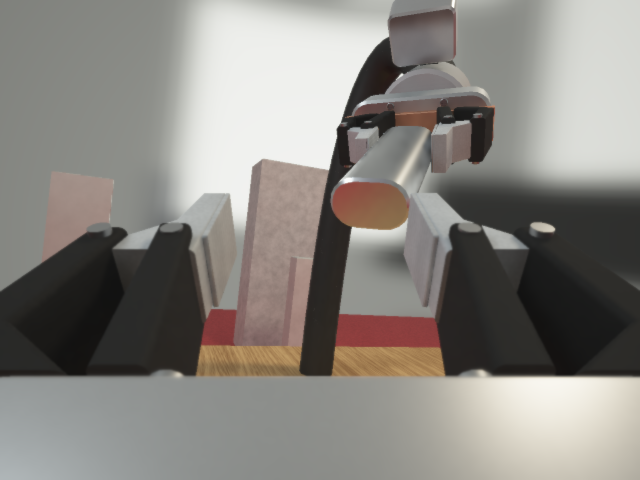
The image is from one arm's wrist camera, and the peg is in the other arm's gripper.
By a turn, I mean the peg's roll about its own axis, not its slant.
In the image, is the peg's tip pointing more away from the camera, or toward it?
Toward
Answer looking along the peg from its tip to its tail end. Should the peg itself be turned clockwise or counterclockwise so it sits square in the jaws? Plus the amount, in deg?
Counterclockwise, 3 deg
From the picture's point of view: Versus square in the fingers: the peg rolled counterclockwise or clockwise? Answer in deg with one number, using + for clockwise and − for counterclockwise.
3
